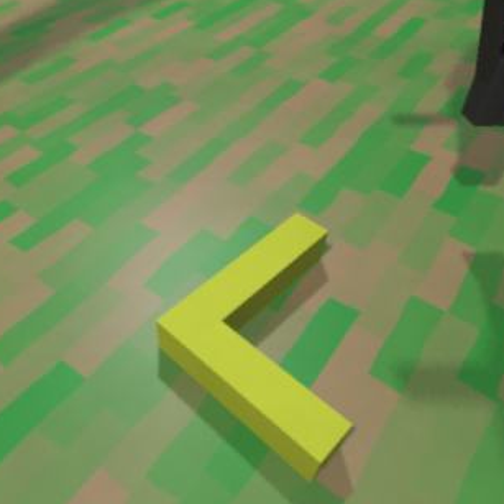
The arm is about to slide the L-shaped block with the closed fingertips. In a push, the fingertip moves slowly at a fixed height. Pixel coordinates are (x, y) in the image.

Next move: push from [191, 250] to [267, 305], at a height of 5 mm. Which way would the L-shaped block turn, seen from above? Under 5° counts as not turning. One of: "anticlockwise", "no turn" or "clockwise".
clockwise
